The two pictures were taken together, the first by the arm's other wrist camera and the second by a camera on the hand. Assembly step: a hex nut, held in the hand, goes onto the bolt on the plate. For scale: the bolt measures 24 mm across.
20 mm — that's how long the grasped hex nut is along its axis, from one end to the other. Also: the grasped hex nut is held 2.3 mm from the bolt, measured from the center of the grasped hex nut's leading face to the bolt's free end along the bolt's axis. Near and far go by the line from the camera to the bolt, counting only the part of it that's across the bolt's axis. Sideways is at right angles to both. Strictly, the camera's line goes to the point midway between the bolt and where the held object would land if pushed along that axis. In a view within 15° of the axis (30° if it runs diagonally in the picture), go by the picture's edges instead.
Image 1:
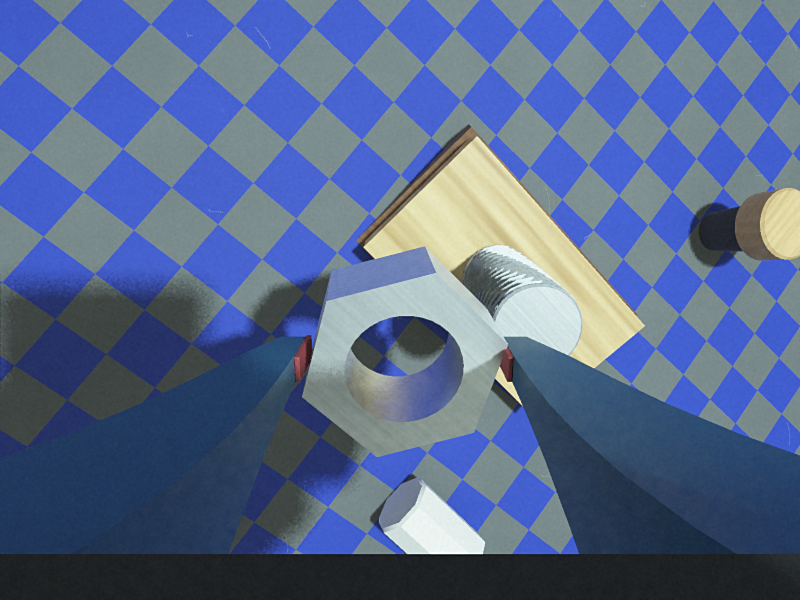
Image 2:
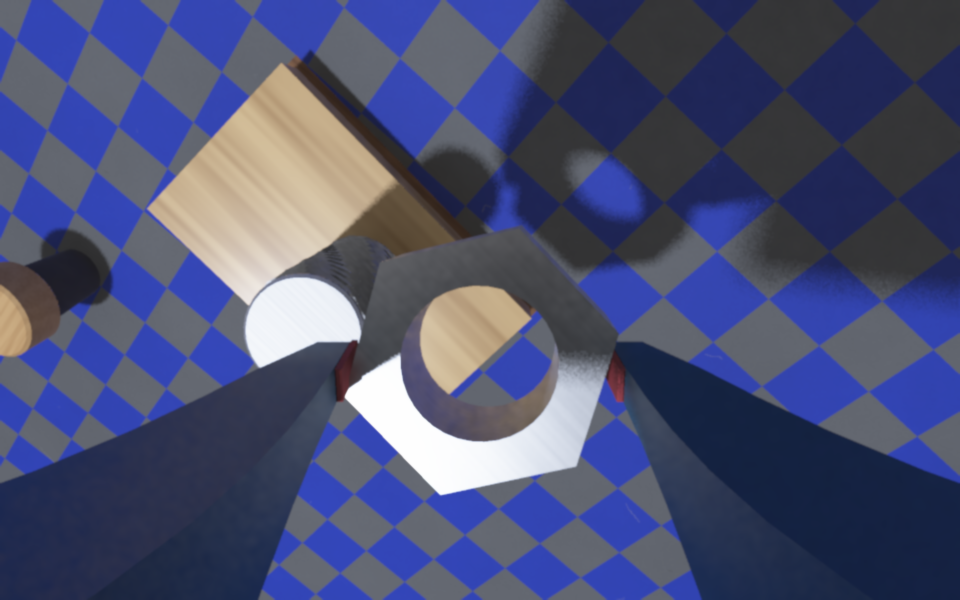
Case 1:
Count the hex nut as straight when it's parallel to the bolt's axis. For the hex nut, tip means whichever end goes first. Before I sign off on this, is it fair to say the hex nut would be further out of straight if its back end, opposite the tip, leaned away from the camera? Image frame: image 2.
No
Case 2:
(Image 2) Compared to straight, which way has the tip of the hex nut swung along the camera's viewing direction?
Away from the camera
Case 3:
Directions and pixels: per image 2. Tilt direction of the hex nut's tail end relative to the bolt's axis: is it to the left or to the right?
Left
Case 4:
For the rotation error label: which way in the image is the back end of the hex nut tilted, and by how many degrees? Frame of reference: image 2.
Left, 5°
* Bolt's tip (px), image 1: [537, 328]
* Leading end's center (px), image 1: [398, 331]
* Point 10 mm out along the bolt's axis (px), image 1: [548, 342]
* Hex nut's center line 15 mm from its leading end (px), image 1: [402, 359]
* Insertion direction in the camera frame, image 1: [-0.02, -0.28, 0.96]
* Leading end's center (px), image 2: [487, 340]
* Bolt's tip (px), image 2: [303, 334]
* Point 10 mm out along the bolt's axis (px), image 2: [288, 349]
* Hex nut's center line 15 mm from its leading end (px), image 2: [481, 358]
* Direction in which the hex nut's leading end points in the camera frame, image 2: [0.07, -0.13, 0.99]
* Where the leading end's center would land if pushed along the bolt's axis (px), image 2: [487, 337]
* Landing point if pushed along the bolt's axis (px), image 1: [398, 328]
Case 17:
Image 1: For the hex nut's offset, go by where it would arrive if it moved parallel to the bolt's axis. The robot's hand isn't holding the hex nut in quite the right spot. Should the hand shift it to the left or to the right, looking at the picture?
It should shift it to the right.
